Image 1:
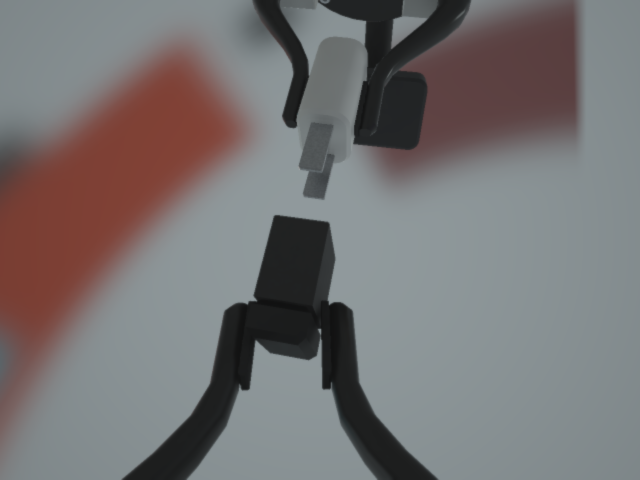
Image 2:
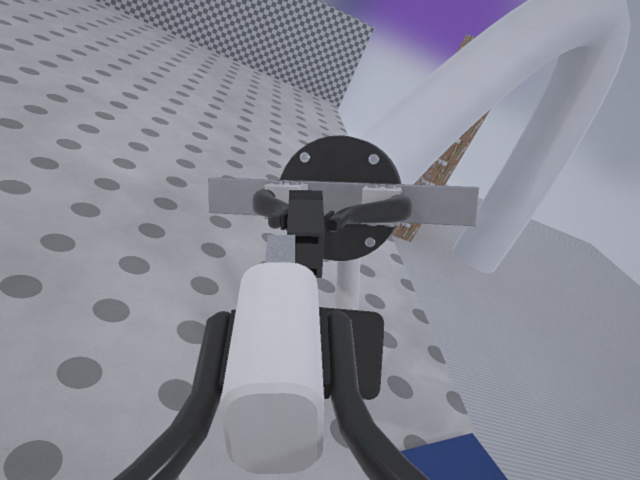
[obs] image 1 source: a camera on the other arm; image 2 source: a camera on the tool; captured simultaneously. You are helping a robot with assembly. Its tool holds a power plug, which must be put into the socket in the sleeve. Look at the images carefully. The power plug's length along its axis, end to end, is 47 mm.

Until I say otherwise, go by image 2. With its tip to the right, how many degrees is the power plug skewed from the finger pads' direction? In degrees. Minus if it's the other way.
-1
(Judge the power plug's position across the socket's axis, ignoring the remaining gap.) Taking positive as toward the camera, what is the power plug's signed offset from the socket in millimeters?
+18.9 mm
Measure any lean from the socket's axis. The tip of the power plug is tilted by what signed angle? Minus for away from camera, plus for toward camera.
-5°
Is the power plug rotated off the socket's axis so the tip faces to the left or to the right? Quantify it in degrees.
0 degrees
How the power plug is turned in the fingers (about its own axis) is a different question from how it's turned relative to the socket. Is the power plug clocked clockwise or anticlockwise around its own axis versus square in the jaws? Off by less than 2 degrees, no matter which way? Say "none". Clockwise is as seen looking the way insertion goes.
none
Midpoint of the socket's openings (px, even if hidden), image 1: [307, 237]
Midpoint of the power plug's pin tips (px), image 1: [311, 184]
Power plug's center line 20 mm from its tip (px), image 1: [326, 129]
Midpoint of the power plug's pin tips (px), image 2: [282, 259]
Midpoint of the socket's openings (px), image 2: [305, 256]
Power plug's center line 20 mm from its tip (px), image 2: [279, 316]
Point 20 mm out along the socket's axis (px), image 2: [305, 304]
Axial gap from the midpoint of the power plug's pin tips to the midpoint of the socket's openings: 0.0234 m
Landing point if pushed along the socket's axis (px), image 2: [285, 204]
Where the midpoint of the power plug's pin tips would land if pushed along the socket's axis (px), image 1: [293, 264]
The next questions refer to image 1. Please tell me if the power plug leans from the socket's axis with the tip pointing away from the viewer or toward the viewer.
Toward
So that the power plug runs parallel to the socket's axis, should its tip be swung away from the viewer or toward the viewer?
Away
